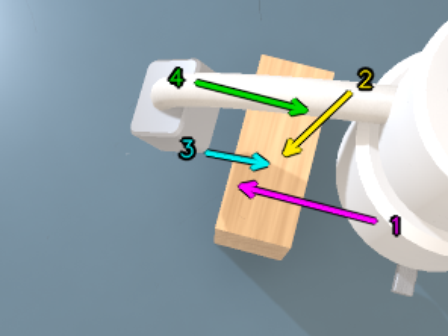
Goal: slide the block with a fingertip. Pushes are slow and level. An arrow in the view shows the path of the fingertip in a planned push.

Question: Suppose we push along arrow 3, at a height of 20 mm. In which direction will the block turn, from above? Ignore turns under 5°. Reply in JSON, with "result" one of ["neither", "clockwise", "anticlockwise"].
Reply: {"result": "neither"}

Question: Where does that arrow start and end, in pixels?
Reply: From (207, 152) to (266, 163)
